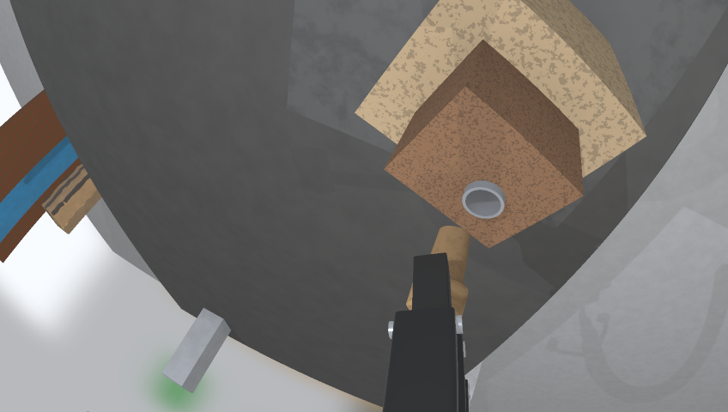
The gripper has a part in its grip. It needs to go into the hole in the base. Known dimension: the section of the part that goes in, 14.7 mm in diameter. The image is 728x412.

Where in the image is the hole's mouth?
x=482, y=203

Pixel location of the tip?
x=454, y=234

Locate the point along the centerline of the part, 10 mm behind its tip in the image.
x=448, y=257

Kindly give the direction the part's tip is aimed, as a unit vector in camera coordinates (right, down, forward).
[0.33, -0.83, 0.45]

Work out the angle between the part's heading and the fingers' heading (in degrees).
23°

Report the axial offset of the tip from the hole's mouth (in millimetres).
18 mm

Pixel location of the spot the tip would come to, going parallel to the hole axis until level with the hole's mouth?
x=464, y=202

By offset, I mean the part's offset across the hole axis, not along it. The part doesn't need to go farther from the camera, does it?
No, it doesn't.

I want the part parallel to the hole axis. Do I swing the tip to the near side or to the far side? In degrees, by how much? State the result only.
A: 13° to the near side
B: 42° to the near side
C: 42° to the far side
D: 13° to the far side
D
